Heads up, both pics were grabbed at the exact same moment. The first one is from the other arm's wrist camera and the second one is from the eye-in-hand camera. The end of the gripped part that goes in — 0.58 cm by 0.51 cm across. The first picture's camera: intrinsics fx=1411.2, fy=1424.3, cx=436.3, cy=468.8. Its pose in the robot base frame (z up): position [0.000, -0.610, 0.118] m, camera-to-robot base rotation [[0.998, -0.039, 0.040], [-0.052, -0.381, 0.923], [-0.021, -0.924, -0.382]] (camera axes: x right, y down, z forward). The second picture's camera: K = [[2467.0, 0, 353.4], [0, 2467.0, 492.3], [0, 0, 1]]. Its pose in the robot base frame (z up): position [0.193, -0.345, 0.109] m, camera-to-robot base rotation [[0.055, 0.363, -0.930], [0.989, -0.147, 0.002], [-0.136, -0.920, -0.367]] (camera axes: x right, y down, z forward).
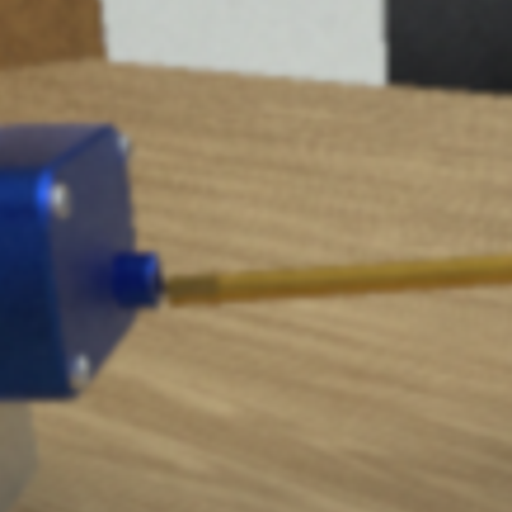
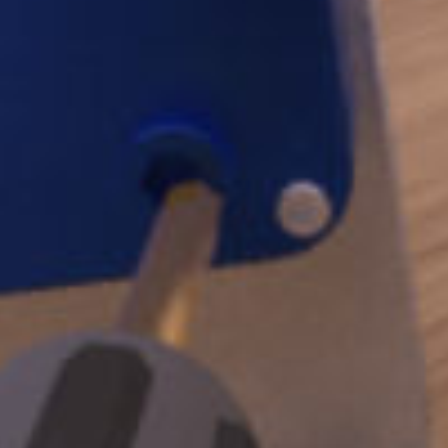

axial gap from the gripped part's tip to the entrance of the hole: 1.3 mm
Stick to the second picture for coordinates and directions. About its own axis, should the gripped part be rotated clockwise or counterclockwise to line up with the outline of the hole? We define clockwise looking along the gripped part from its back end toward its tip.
clockwise
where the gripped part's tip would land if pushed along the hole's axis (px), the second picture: (194,205)
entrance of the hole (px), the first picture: (157,280)
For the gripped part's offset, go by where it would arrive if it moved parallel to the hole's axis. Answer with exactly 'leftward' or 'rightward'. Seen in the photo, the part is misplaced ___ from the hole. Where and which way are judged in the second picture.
rightward
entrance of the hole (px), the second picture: (172,181)
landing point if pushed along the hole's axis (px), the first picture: (161,292)
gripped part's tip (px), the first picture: (167,291)
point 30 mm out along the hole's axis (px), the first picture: (322,277)
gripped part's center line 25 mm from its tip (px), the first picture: (303,283)
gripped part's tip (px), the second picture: (193,208)
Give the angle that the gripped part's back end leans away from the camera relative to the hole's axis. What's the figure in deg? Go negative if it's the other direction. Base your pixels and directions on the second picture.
-3
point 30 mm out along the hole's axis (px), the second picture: (142,271)
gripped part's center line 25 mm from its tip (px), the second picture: (173,272)
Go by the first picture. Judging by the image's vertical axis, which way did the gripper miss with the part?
Down
